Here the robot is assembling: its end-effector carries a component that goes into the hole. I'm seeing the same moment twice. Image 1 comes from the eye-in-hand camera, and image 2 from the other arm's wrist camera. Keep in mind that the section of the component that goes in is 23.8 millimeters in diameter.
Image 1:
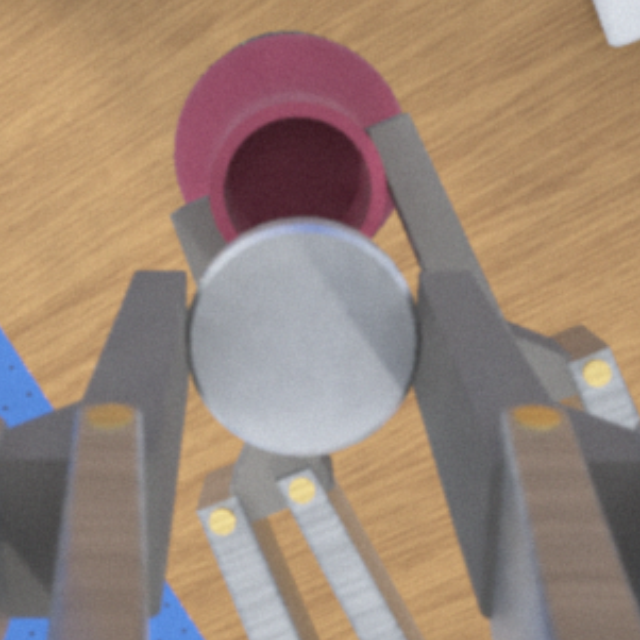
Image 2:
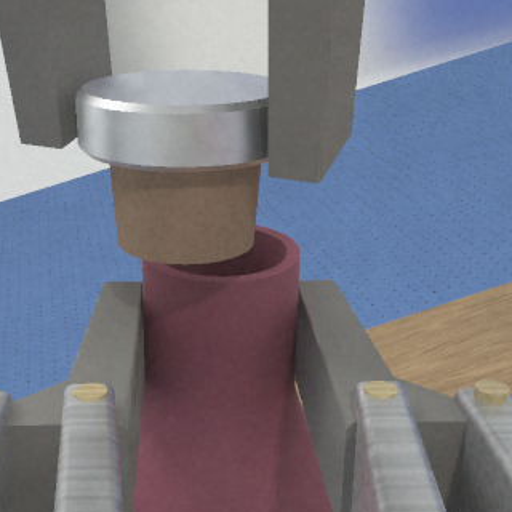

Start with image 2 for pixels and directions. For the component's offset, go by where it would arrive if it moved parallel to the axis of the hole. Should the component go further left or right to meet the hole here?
right
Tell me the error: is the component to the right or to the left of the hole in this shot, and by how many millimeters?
To the left, 6.0 millimeters
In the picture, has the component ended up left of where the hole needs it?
Yes
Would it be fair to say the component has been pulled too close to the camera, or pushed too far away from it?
pulled
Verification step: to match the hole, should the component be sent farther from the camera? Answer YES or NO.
YES
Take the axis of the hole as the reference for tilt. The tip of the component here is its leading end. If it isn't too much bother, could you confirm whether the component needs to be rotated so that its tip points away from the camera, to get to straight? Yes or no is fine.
Yes
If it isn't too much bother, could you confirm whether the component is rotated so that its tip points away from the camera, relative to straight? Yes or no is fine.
No
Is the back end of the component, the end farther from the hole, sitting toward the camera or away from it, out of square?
Away from it
